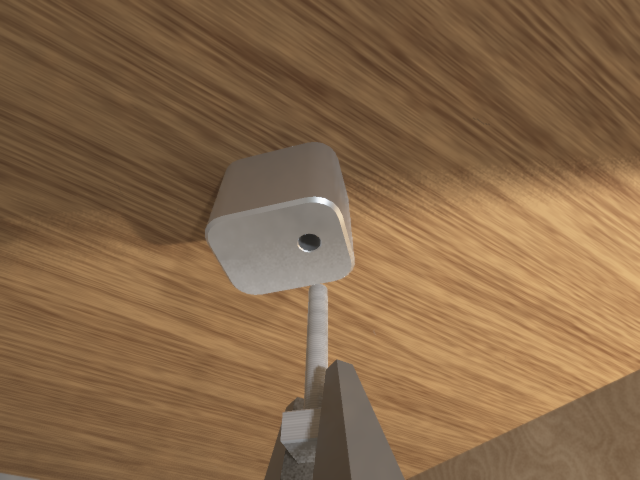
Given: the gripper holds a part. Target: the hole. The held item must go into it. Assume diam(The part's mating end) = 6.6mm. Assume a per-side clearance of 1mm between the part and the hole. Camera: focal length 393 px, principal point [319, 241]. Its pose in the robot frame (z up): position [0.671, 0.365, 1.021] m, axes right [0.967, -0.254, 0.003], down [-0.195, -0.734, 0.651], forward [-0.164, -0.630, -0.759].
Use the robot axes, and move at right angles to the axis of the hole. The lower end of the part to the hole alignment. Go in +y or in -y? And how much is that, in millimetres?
+y, 3 mm
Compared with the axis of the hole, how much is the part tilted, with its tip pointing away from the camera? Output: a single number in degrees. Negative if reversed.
-1
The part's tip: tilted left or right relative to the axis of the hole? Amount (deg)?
Right, 1°
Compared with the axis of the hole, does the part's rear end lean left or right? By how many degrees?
Left, 1°
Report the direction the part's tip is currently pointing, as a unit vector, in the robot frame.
[0.02, 0.01, -1.00]
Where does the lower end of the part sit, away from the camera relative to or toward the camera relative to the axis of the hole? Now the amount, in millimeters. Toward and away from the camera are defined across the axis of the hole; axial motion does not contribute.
Away, 2 mm
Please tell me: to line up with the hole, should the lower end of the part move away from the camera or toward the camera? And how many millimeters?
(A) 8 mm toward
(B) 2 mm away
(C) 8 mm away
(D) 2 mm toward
D
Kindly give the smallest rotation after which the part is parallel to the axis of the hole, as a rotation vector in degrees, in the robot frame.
[-1, 1, 0]
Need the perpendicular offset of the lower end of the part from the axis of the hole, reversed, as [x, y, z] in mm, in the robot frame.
[-2.7, 3.3, 0.0]
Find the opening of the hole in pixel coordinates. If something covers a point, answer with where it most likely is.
[309, 243]
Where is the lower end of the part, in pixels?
[318, 289]
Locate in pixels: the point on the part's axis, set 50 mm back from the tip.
[315, 438]
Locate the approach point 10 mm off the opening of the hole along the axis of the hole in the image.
[308, 261]
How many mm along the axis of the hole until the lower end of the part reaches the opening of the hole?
22 mm
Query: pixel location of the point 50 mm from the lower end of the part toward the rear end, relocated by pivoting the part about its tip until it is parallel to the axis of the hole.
[318, 437]
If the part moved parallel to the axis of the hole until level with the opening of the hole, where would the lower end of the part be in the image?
[318, 248]
